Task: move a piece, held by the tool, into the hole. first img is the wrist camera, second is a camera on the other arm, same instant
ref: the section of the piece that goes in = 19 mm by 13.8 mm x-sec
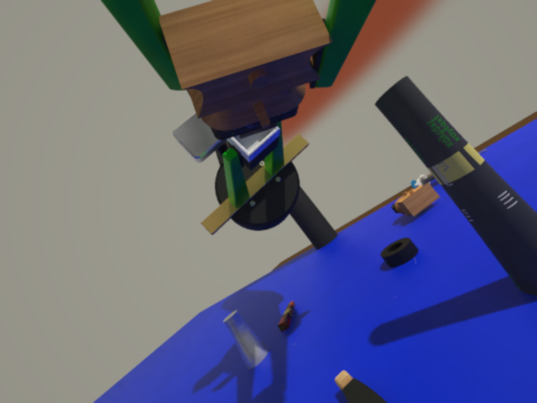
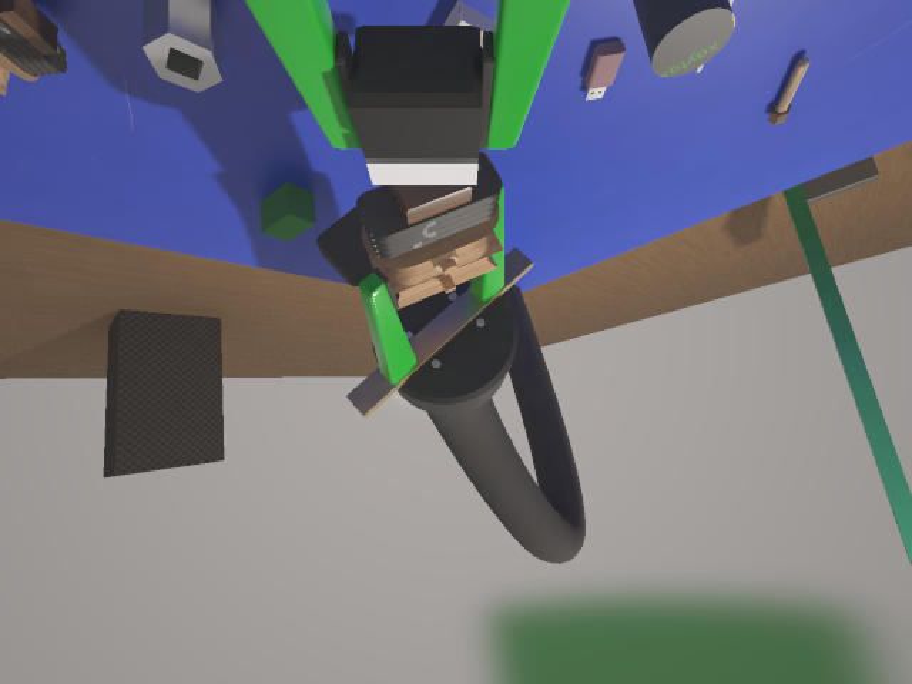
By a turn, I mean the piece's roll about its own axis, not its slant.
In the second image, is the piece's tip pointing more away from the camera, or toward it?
Toward
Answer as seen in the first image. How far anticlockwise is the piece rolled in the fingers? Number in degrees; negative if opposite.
19
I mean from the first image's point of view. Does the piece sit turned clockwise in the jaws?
No
